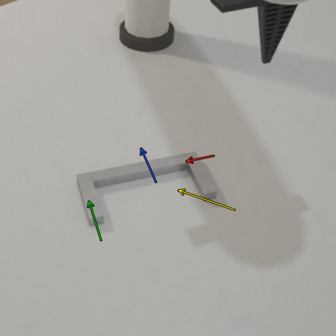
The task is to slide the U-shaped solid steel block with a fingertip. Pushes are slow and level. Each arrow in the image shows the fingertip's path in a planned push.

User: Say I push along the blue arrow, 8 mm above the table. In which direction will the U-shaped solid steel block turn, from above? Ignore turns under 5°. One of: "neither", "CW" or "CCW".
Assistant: CCW
